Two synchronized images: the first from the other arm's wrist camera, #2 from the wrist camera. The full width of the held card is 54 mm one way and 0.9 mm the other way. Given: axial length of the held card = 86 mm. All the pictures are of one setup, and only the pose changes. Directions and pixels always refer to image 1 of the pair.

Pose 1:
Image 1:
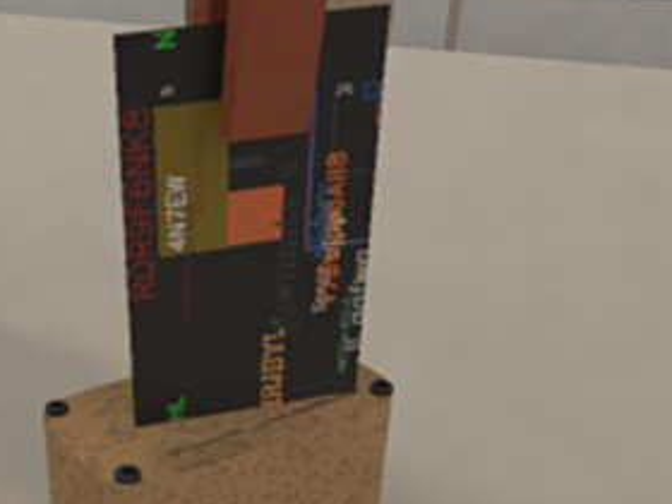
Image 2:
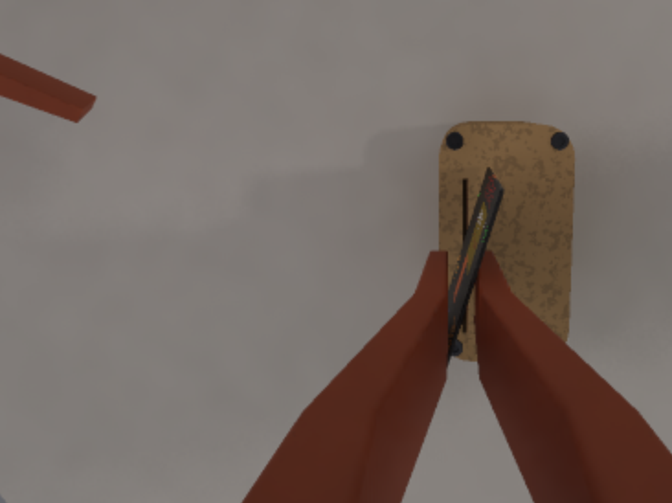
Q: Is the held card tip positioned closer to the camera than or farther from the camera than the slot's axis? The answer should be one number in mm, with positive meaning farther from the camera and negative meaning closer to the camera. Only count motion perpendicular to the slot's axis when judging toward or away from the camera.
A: -4
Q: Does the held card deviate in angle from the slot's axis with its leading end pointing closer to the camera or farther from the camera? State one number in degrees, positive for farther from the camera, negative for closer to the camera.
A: 2.5
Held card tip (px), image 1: (246, 409)

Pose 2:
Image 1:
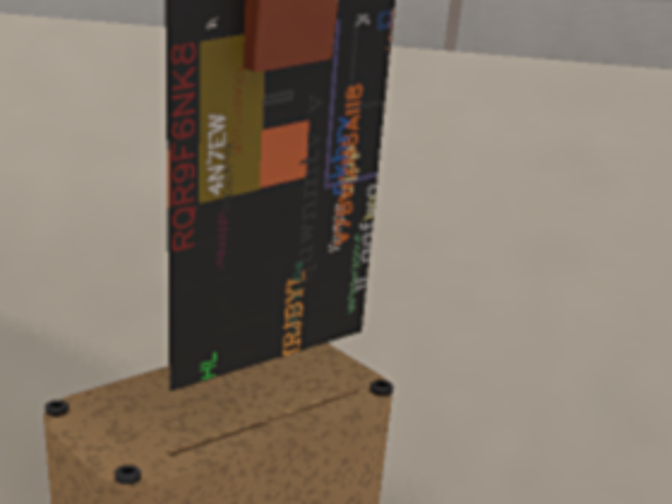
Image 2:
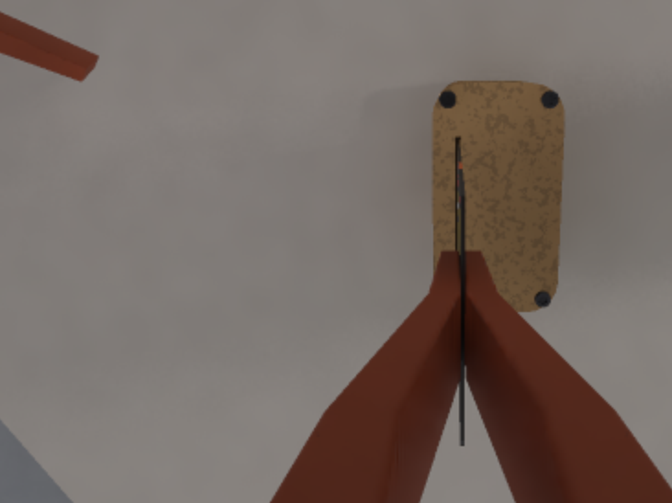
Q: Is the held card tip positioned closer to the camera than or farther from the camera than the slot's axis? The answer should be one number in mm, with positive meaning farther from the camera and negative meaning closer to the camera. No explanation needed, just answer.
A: 0
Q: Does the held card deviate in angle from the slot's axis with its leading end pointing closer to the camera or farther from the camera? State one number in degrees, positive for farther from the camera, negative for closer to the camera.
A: 0.0
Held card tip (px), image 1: (269, 360)

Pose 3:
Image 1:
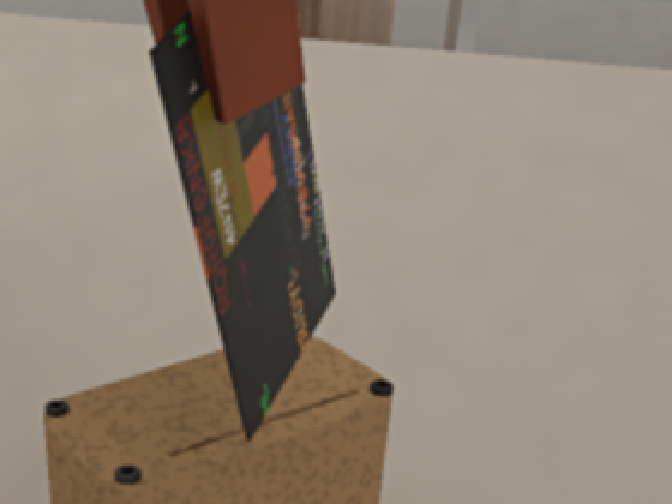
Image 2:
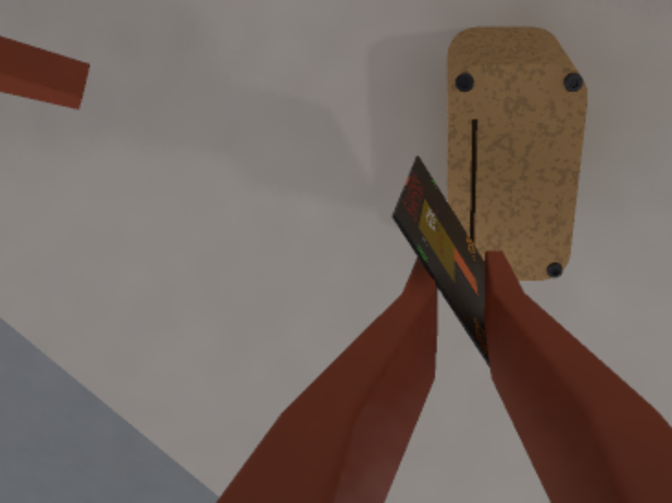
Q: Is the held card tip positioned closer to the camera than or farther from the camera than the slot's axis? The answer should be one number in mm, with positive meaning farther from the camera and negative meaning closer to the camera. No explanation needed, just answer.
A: -2
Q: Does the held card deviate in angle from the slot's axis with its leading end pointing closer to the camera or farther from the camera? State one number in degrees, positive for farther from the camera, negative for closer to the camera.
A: 10.1
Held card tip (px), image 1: (294, 363)

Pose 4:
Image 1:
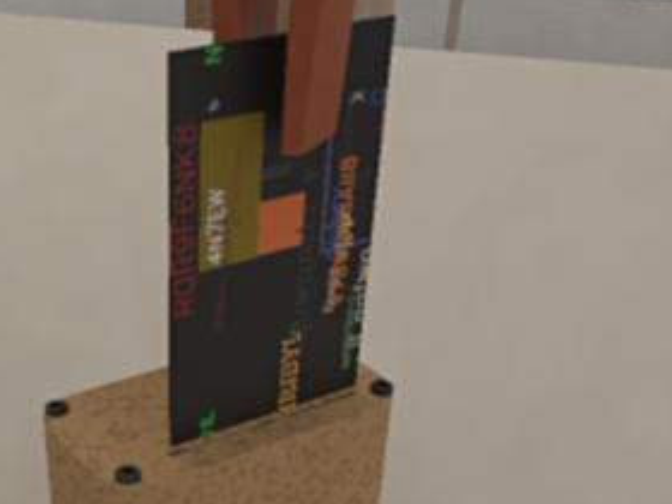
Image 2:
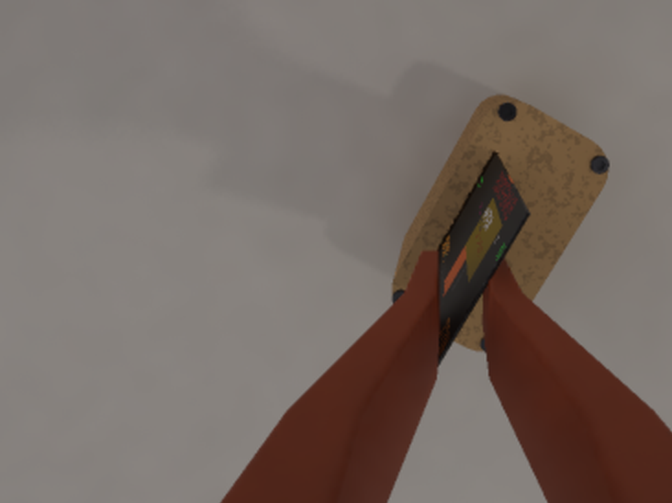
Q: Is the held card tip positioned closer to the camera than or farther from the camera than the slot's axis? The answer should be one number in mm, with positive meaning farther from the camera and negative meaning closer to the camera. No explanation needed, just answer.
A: 0
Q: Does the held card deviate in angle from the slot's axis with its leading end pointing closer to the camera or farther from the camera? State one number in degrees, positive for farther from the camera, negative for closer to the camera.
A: 0.2
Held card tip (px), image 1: (266, 415)

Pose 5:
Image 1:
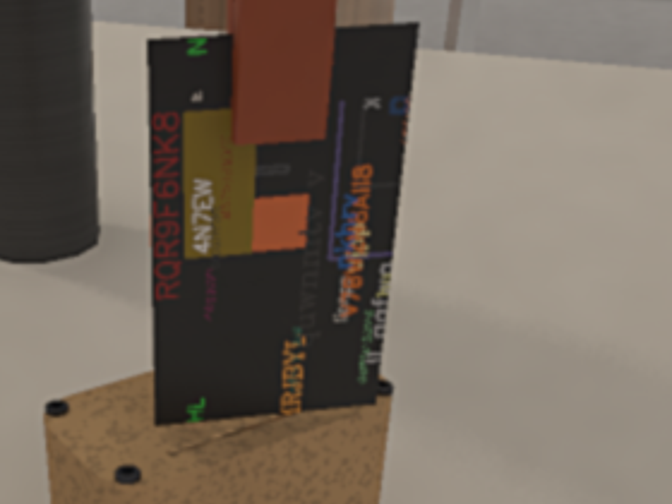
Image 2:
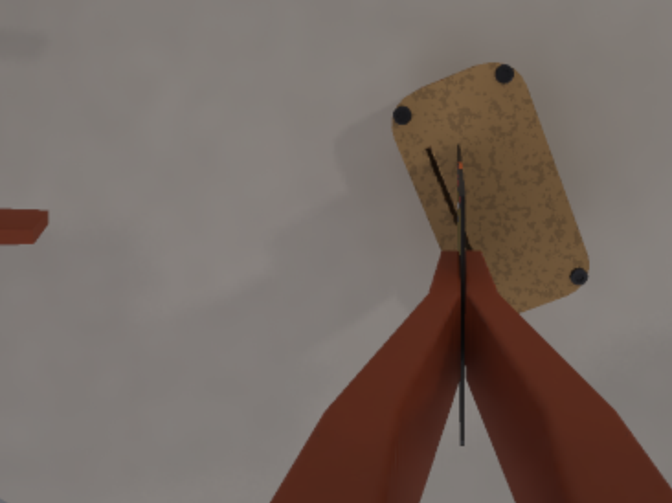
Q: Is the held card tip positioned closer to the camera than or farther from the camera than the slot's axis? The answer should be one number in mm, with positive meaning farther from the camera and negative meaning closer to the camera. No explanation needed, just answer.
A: 0
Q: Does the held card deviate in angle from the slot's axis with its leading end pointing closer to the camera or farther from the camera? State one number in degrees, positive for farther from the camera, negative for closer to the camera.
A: 0.0
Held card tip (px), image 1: (266, 415)
